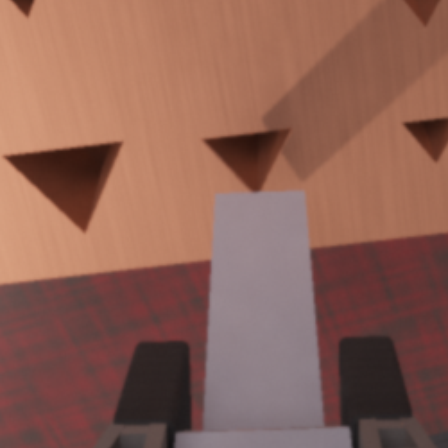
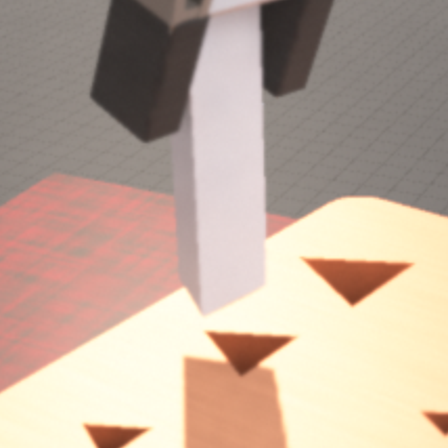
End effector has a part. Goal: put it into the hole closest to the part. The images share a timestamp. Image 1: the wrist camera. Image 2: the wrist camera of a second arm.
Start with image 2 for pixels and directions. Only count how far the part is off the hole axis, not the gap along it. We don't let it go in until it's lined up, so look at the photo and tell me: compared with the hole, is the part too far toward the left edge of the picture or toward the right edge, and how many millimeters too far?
Toward the left edge, 5.6 mm
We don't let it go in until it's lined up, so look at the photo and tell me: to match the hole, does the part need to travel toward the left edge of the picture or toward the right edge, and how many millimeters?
Toward the right edge, 5.6 mm
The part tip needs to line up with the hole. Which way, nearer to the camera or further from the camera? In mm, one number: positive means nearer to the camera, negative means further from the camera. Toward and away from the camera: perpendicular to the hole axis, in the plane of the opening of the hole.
3.0
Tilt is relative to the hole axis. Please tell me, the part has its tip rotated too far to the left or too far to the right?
Too far to the right.
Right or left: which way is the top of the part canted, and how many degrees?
Left, 1.7 degrees
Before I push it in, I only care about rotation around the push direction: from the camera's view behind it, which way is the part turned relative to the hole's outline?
Clockwise
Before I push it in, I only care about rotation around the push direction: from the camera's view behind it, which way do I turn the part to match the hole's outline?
Counterclockwise
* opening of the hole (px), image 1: (250, 156)
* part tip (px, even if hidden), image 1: (260, 209)
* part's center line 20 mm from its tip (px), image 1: (261, 288)
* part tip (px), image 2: (216, 297)
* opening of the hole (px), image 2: (247, 347)
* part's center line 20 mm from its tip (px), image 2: (211, 194)
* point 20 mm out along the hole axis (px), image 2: (247, 246)
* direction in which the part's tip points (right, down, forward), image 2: [0.02, 0.93, 0.37]
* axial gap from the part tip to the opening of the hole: 8.4 mm
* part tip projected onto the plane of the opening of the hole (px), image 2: (216, 339)
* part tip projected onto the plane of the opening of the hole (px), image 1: (260, 181)
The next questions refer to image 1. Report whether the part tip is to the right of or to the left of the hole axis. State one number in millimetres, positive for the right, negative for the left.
2.0
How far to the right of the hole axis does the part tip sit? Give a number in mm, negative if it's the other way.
2.0
